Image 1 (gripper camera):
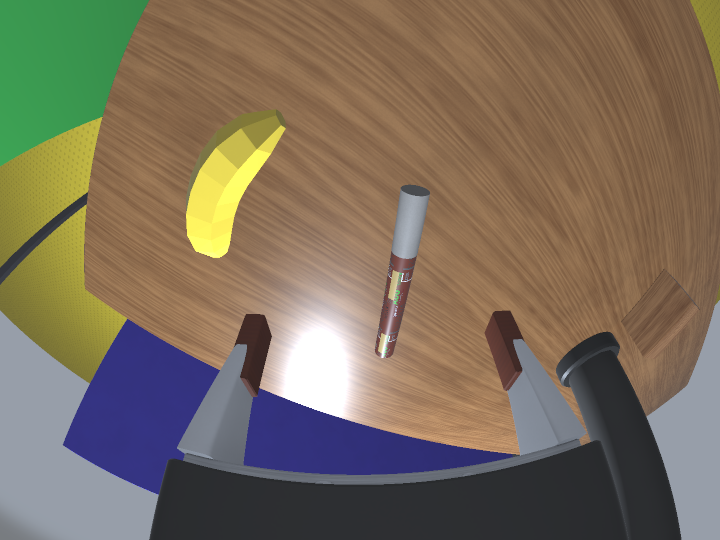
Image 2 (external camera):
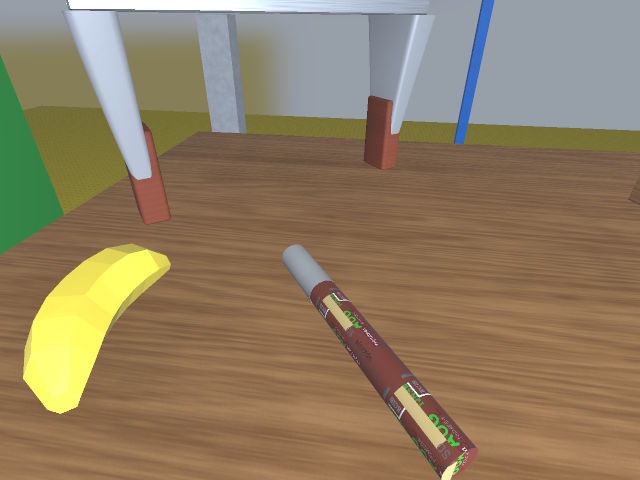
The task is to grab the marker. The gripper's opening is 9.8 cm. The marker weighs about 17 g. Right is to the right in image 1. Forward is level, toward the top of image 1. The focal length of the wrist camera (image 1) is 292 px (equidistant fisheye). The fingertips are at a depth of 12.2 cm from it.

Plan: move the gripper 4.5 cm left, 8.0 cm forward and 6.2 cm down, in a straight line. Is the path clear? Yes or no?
No

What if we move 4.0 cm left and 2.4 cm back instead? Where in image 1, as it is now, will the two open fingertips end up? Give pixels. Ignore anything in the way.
[209, 352] and [395, 358]
